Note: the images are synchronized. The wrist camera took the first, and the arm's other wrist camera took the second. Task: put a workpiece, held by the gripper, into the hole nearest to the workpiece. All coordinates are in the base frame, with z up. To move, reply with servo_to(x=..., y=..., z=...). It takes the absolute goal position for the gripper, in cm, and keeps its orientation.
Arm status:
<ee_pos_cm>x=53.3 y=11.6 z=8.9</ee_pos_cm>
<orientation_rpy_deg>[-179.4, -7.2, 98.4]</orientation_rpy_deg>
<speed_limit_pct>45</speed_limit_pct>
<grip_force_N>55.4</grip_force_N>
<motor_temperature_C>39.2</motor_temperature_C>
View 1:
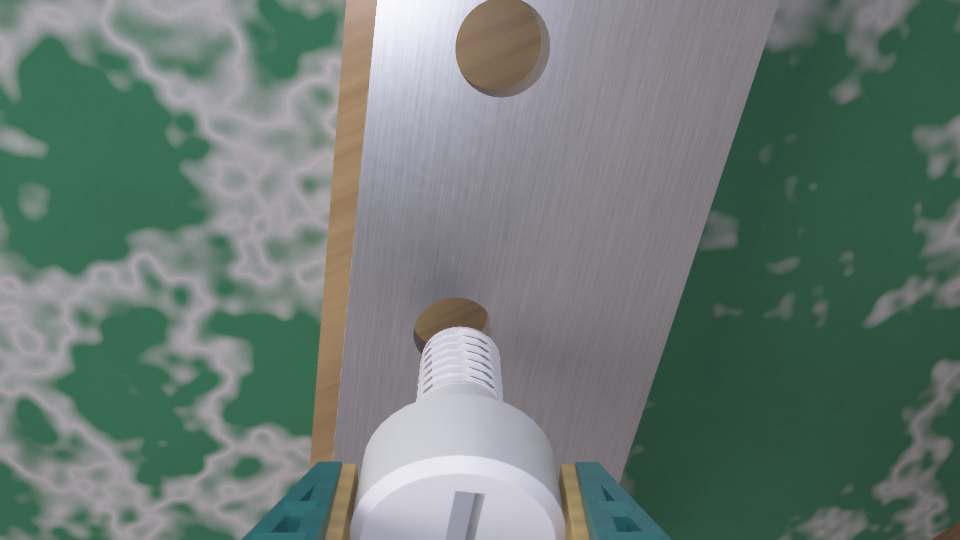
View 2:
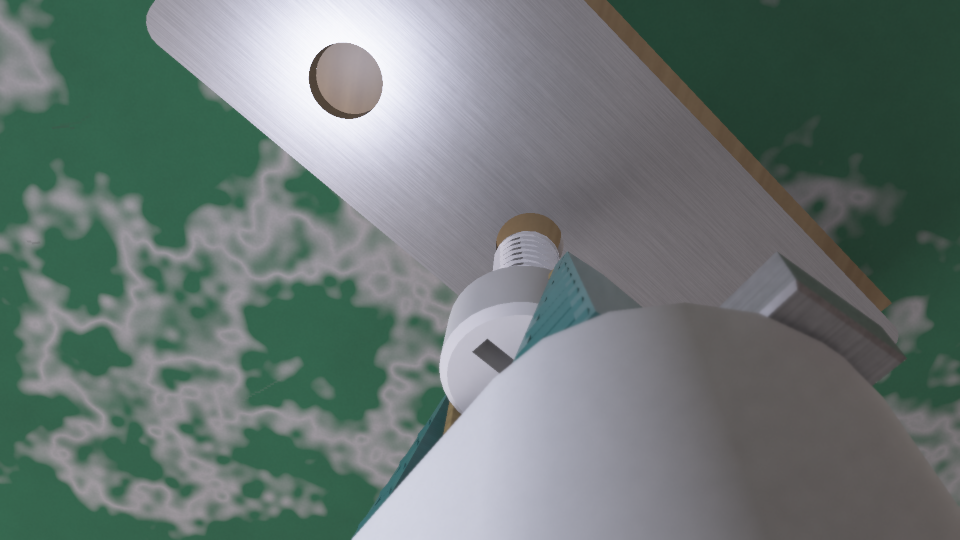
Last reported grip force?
55.4 N
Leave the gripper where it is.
servo_to(x=53.3, y=11.6, z=8.9)
